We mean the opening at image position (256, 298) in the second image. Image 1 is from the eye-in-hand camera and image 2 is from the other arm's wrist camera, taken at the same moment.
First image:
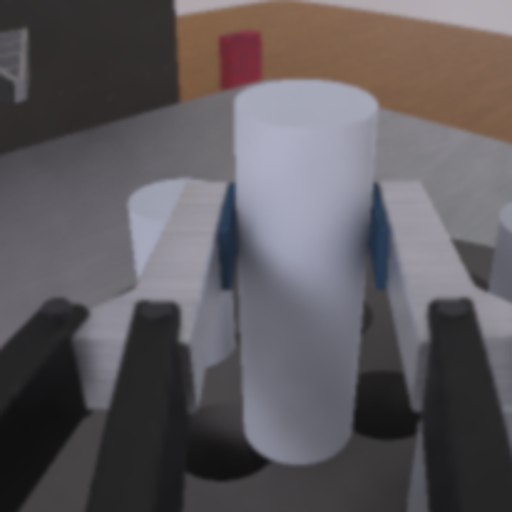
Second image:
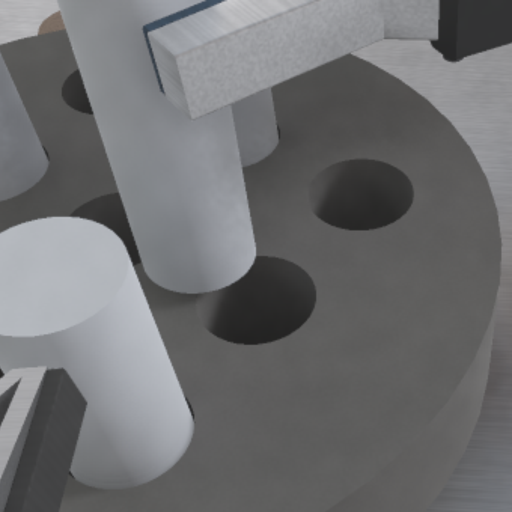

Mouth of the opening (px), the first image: (223, 440)
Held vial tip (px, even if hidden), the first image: (298, 426)
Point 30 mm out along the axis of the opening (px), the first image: (215, 348)
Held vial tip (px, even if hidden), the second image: (200, 257)
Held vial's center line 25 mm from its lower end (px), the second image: (179, 173)
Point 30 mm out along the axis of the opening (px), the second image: (234, 202)
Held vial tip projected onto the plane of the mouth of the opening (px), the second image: (202, 261)
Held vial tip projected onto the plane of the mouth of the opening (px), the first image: (298, 431)
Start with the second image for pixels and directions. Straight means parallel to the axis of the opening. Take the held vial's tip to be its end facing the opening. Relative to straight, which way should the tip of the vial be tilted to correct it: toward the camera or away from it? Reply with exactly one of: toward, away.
away
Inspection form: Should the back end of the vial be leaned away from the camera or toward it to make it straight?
The back end should be leaned 2.1° toward the camera.
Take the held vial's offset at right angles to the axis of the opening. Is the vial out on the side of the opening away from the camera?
Yes
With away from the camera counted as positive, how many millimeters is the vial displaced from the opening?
16.2 mm
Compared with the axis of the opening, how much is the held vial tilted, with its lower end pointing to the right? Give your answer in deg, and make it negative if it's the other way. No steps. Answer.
-1.8
